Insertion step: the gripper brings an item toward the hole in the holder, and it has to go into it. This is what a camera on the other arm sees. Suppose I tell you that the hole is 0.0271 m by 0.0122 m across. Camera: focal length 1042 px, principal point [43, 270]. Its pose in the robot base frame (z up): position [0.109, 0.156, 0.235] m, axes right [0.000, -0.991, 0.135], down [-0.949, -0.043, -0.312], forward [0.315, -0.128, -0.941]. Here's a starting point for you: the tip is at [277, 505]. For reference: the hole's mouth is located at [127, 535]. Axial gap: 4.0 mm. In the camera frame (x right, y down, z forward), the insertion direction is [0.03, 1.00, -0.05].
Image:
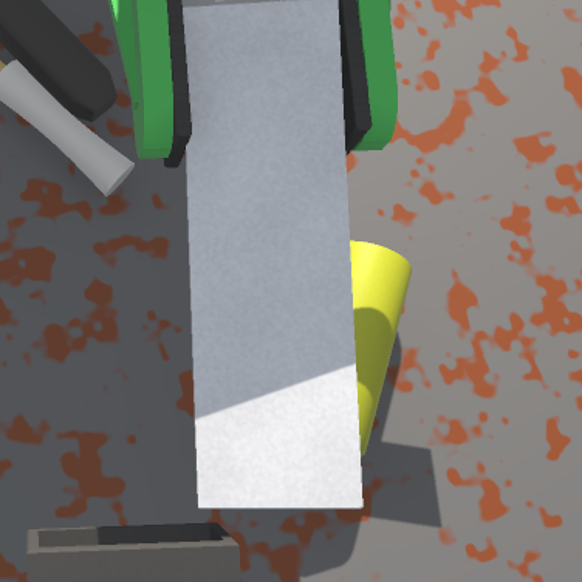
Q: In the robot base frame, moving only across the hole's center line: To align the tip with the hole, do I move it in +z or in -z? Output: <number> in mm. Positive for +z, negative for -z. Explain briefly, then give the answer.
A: Move right ≈ -22.5 mm, along [0.00, -0.96, 0.28]
Move away from the camera ≈ -1.5 mm, along [0.27, -0.27, -0.93]
z: -22.5 × 0.28 + -1.5 × -0.93 = -4.9 mm
So: -4.9
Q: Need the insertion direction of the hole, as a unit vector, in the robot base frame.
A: [-0.96, -0.07, -0.26]
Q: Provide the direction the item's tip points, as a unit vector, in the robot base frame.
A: [-0.98, -0.05, -0.22]
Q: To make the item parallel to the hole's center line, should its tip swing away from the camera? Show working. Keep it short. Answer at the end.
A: If it were straight, the item would be seen about 80° from end-on
It's seen about 83° from end-on
Its rear end leans 83 - 80 = 3° away from the camera, so its tip points towards the camera
So: Yes
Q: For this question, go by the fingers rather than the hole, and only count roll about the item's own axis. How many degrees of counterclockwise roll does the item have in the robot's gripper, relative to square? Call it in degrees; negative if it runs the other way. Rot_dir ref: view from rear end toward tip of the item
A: -8
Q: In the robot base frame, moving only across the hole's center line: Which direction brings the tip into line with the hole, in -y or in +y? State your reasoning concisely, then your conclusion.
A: Move right ≈ -22.5 mm, along [0.00, -0.96, 0.28]
Move away from the camera ≈ -1.5 mm, along [0.27, -0.27, -0.93]
y: -22.5 × -0.96 + -1.5 × -0.27 = 22.0 mm
So: +y
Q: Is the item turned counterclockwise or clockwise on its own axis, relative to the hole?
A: Clockwise
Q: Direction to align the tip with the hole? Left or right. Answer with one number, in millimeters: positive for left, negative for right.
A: 22.5
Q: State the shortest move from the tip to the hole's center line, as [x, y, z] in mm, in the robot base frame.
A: [-0.3, 22.0, -4.9]
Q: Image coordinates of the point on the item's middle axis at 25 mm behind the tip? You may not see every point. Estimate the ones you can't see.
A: [270, 339]
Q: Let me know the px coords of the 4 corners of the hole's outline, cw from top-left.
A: [38, 530], [209, 524], [224, 540], [38, 547]
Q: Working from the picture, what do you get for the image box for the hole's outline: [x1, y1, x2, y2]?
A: [38, 524, 224, 547]
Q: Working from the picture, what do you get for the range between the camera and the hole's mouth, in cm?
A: 16.4 cm
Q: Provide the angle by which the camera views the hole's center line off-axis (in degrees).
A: 79
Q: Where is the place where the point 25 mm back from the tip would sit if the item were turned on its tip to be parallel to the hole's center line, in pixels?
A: [269, 339]
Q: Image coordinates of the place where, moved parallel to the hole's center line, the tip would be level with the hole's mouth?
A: [278, 532]
